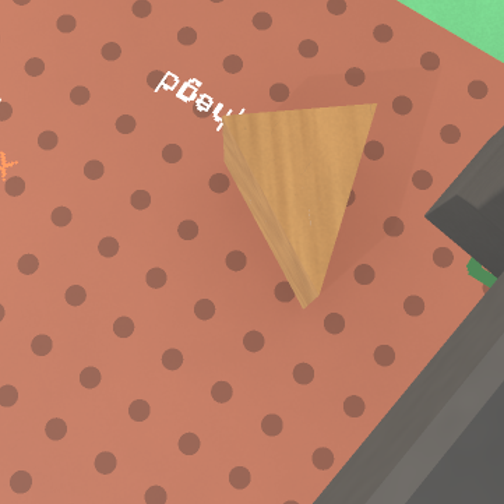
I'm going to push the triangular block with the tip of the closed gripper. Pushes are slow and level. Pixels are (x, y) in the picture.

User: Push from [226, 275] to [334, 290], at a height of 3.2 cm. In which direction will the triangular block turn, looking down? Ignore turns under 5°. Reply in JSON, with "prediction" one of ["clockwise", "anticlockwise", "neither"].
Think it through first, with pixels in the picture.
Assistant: In the picture, it goes mostly right.
The center of mass is at [298, 189]. Projected to the push's height, it's at [302, 181].
The push's line passes below the center of mass.
Pushing right, below the center of mass, turns it counterclockwise.
Answer: {"prediction": "anticlockwise"}
